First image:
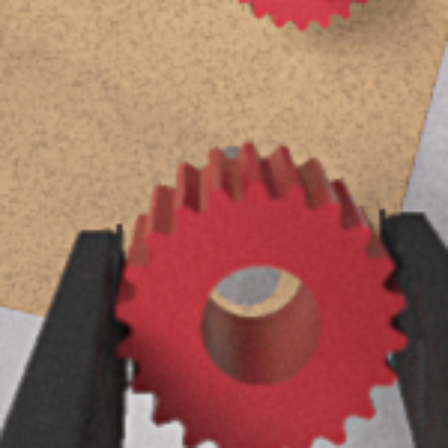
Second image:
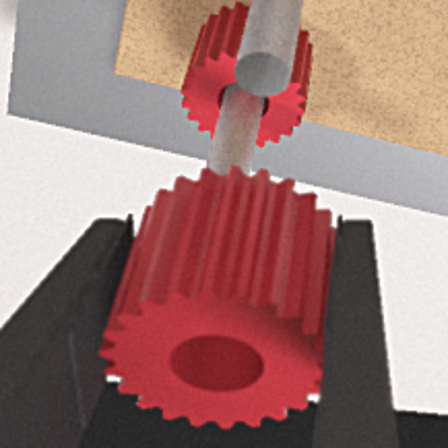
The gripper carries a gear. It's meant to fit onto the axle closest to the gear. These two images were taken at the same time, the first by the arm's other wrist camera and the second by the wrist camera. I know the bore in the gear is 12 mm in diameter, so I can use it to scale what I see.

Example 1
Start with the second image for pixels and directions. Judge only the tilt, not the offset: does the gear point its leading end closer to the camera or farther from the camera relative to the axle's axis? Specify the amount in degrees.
0 degrees
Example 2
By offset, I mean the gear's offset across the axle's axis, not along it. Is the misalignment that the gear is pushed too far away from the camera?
Yes
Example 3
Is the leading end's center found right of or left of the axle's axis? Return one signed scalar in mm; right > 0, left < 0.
1.9
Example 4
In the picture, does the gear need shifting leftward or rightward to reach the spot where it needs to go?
It needs shifting leftward.
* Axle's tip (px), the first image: [246, 272]
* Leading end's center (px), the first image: [252, 265]
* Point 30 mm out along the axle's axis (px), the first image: [256, 349]
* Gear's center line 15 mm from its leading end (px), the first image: [258, 306]
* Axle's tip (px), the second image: [262, 74]
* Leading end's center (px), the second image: [241, 238]
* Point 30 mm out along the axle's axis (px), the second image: [234, 207]
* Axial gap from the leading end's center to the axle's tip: 27.4 mm
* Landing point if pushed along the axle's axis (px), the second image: [265, 116]
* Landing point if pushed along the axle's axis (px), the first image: [243, 207]
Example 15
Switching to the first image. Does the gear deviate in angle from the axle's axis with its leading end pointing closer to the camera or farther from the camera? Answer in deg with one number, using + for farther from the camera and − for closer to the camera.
0
